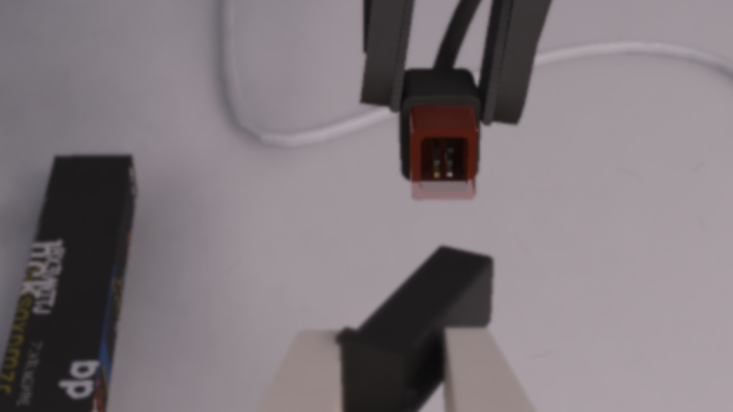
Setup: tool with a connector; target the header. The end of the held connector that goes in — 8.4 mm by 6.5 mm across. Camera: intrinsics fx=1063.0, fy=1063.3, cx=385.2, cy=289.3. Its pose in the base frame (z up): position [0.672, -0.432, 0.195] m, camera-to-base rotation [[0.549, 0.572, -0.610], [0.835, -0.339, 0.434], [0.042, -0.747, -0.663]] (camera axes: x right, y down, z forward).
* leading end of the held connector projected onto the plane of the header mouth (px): (440, 113)

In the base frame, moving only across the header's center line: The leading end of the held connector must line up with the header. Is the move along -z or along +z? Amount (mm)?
-z, 8 mm
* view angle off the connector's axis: 37°
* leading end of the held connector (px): (465, 283)

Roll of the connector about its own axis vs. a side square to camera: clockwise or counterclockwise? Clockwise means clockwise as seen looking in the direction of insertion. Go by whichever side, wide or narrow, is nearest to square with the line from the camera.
counterclockwise
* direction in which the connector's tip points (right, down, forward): [0.46, -0.45, 0.77]

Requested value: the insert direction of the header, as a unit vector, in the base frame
[-0.82, 0.54, -0.20]

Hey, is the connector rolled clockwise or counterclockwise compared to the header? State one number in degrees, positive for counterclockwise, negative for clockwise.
0
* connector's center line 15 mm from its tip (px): (404, 352)
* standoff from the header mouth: 51 mm
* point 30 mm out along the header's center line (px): (457, 259)
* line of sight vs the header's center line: 24°

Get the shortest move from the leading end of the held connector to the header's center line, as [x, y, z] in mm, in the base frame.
[2.0, 0.1, -8.1]

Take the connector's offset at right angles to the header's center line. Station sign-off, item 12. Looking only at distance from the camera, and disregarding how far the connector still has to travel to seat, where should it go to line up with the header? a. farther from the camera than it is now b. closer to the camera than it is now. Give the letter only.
a

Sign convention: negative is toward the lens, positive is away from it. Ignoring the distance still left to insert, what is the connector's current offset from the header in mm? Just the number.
-8

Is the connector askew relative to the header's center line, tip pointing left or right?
right

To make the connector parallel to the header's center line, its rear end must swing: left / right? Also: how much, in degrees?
right, 27°
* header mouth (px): (444, 165)

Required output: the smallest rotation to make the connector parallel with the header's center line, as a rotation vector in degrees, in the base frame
[-5, 2, 27]
